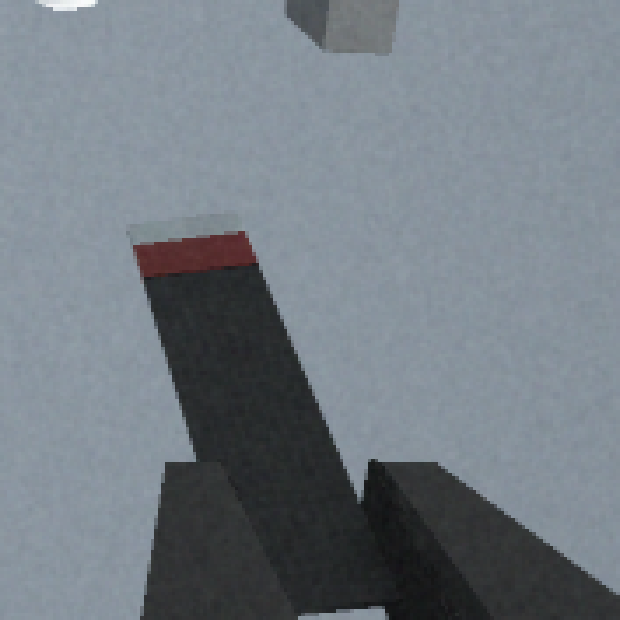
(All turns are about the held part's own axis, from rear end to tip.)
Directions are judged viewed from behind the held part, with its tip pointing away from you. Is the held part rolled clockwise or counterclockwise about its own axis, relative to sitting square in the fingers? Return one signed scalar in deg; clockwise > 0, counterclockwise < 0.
-9.0
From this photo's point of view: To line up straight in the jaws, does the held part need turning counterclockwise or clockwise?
Clockwise
